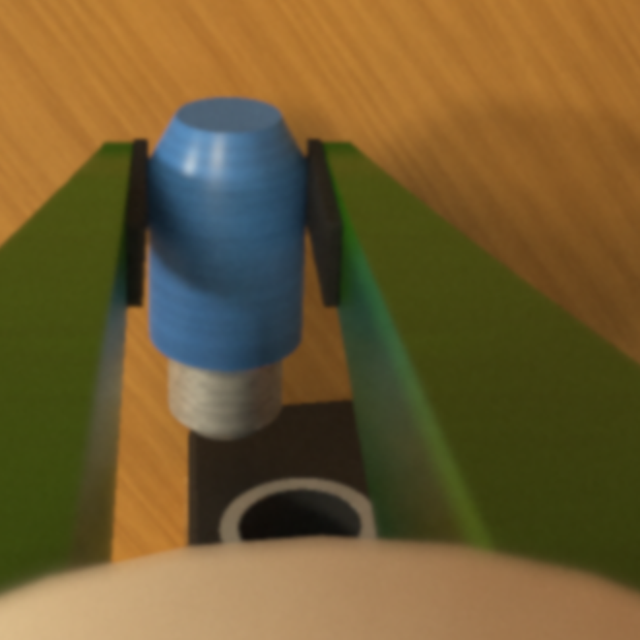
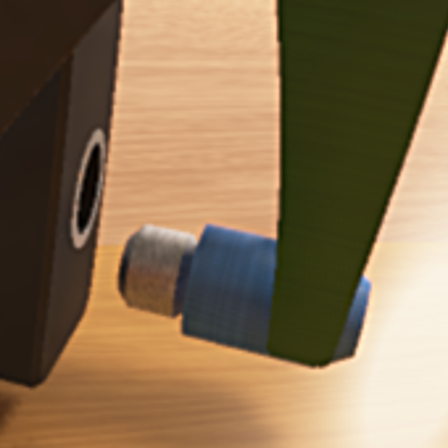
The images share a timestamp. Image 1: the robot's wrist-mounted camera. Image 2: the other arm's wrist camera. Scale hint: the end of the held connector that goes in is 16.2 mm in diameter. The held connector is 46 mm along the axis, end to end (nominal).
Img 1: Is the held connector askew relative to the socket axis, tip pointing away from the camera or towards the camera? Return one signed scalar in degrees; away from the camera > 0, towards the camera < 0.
2

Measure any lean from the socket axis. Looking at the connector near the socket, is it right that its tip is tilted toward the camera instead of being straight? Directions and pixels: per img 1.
No

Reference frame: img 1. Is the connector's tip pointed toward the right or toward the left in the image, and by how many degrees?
Toward the left, 5°

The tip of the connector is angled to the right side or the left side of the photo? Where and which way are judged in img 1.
It is angled to the left side.

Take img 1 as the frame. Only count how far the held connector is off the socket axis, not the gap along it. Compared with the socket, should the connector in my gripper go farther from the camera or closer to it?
It should go closer to the camera.

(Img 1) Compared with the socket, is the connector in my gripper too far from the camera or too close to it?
It's too far from the camera.

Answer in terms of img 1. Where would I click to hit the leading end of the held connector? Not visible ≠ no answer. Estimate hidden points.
(224,417)

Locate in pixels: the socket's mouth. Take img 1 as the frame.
(299,525)

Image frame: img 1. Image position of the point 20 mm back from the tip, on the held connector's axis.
(226,292)

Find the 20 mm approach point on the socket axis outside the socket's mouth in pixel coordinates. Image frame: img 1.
(291,393)

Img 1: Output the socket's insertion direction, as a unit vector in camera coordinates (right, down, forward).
[0.08, 0.95, 0.31]

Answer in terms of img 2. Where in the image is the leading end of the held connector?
(126,263)

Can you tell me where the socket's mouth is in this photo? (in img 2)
(89,189)

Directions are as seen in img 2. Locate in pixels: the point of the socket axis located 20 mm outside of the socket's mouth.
(200,211)

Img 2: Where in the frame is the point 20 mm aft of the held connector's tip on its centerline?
(226,287)

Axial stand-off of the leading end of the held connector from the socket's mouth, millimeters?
7.1 mm

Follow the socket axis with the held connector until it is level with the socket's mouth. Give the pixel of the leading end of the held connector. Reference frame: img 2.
(91,255)

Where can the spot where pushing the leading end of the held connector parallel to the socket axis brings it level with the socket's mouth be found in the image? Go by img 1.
(228,459)

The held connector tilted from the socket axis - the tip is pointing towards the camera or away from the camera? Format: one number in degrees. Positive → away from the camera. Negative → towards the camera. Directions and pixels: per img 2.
5

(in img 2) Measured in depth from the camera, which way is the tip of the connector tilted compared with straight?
Away from the camera

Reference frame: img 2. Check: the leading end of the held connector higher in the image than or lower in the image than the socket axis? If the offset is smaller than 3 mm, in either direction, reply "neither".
Lower

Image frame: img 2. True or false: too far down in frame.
True
